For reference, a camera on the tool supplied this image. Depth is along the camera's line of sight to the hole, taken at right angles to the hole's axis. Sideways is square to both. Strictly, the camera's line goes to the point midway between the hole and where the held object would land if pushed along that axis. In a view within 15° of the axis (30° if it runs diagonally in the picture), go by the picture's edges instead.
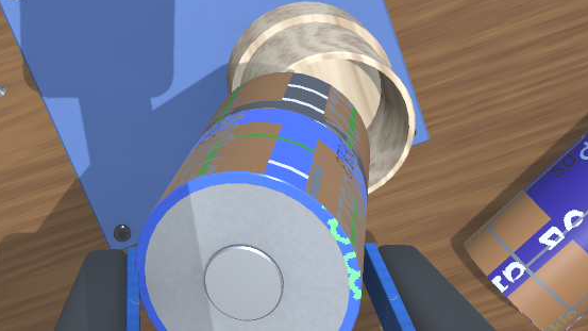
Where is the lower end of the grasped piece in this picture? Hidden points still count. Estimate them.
(287, 149)

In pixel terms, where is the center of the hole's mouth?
(333, 129)

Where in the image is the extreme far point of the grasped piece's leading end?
(319, 220)

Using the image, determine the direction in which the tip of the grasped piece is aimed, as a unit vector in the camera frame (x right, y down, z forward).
[0.27, -0.20, 0.94]

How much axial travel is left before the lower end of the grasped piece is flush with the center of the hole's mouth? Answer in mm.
19.4 mm

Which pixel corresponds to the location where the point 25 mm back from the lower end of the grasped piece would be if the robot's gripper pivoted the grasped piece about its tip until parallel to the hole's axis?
(310, 203)

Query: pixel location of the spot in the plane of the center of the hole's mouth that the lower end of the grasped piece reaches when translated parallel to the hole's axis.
(273, 115)

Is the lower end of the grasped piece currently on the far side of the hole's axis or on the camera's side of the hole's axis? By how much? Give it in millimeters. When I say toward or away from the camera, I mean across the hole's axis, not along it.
9.4 mm to the camera's side

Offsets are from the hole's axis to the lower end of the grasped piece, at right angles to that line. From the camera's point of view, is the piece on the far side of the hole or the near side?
The near side

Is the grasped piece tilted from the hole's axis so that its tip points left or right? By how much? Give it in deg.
12° right

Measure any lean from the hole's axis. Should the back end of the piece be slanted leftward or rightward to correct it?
It should be slanted rightward.

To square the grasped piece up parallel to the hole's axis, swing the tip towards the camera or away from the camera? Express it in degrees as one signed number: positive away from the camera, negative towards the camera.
-11

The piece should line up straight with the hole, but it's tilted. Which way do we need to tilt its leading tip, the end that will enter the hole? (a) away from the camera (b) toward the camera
b

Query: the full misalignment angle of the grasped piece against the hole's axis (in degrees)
16
